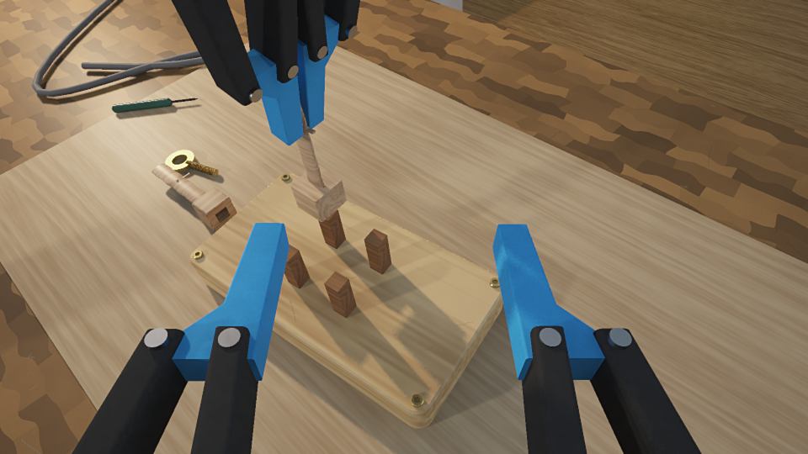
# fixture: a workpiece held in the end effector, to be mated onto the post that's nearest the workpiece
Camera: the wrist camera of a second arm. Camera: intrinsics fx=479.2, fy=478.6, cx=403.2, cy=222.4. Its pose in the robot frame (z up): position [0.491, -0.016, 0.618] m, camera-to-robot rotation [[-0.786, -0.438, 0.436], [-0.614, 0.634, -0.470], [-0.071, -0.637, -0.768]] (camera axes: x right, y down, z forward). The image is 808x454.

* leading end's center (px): (322,203)
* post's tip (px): (327,212)
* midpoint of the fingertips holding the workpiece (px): (298,125)
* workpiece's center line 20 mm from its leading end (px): (313,172)
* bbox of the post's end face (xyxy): [316, 204, 338, 220]
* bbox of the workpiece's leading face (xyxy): [296, 185, 348, 223]
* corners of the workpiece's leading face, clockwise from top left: (296,206), (322,185), (348,200), (322,223)
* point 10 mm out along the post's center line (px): (323,198)
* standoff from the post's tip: 7 mm
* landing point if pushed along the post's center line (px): (325,213)

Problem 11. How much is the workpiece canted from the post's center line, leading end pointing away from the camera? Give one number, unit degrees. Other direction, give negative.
0

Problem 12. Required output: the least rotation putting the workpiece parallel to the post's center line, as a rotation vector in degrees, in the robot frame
[0, 0, 0]

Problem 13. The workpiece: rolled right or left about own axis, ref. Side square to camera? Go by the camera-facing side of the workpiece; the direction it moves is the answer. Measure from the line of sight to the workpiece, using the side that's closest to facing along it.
right

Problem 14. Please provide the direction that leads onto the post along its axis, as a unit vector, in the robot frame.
[0.00, 0.00, -1.00]

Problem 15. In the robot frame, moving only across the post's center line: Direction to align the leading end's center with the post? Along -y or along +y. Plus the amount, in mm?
1 mm -y

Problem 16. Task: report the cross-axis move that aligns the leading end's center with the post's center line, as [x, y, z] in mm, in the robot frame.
[0.1, -1.2, 0.0]

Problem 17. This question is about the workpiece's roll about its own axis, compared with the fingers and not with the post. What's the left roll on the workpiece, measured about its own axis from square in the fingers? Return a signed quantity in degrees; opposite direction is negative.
1

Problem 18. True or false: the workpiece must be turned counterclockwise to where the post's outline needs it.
True

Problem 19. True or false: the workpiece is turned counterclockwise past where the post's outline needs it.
False
